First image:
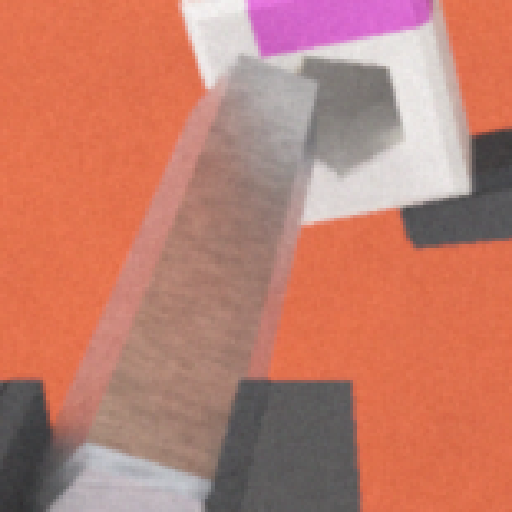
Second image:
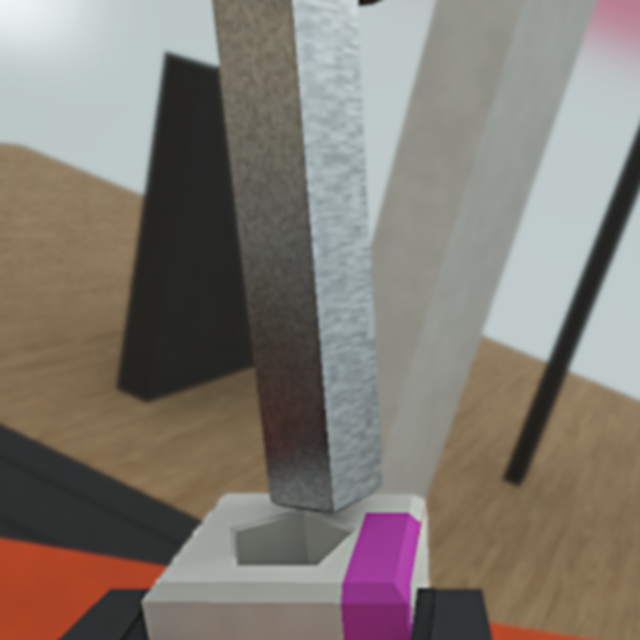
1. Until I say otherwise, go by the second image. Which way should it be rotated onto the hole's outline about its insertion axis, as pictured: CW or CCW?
CCW

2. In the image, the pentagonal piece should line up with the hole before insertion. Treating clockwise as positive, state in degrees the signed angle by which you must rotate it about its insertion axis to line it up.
-16°

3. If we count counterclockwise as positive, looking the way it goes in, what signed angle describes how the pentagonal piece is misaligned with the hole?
-16°

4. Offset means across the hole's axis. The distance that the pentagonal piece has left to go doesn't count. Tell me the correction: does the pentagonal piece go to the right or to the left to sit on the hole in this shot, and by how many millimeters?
To the left, 4.7 millimeters

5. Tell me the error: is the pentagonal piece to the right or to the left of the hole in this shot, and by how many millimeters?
To the right, 4.7 millimeters

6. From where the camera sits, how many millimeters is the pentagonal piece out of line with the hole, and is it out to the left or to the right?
4.7 mm, to the right

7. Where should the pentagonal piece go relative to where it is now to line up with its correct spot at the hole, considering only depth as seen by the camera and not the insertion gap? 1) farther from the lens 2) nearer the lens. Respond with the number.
2

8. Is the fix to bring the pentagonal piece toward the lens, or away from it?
Toward the lens, 6.6 mm.

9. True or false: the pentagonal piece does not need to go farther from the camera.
True
